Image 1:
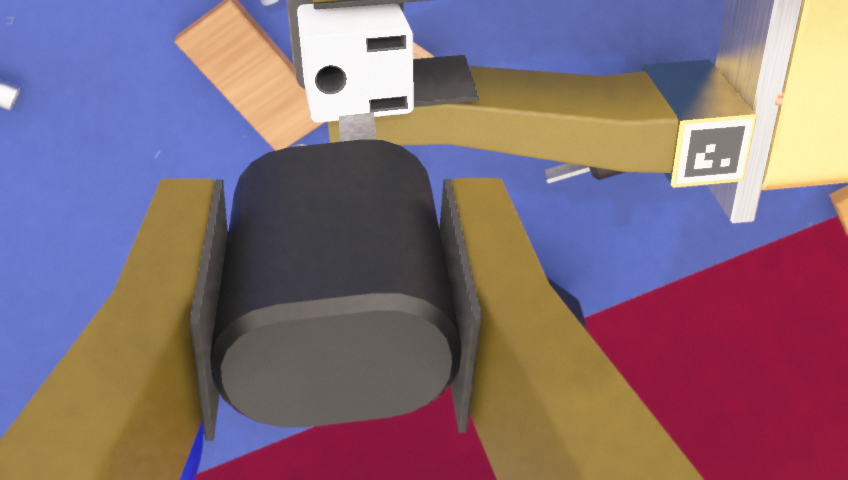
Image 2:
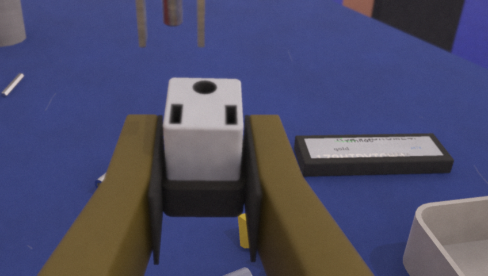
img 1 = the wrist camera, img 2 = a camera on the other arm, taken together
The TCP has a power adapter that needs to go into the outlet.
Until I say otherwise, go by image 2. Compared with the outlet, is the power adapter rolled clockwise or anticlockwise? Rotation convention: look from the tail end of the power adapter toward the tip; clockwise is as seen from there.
anticlockwise
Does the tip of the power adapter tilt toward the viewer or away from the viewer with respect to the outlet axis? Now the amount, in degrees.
toward, 6 degrees
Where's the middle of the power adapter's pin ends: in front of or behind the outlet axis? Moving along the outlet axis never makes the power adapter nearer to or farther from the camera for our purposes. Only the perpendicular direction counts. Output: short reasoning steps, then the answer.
Image 2: tip at (172, 33), outlet at (204, 101)
Image 1: tip at (332, 150), outlet at (361, 77)
Let g be the gap along the axis, d the offset away from image 2's camera, and s the offset to the right in image 2
s ≈ -7.1 mm
In image 2 it looks 15.7 mm out along the axis: 0.81 g + 0.59 d + 0.02 s = 15.7
In image 1 it looks -9.1 mm across the axis (right is positive): -0.98 d + 0.18 s = -9.1
Solving: g = 13.7 mm, d = 8.0 mm
So: behind
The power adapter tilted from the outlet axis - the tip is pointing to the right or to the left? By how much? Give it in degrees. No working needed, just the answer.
0 degrees
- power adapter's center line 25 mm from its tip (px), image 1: (334, 228)
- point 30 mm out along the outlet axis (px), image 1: (386, 154)
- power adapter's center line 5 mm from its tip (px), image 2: (171, 12)
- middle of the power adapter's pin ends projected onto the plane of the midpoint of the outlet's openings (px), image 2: (174, 82)
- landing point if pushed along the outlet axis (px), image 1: (324, 115)
